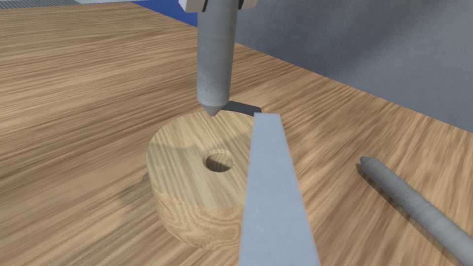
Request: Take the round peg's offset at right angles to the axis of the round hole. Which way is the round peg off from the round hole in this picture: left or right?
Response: left
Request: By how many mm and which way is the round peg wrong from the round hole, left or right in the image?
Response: 4 mm left
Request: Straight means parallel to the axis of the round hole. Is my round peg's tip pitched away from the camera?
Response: No.
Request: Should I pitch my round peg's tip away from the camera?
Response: Yes.
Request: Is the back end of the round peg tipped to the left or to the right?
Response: right
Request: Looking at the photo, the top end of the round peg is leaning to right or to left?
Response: right
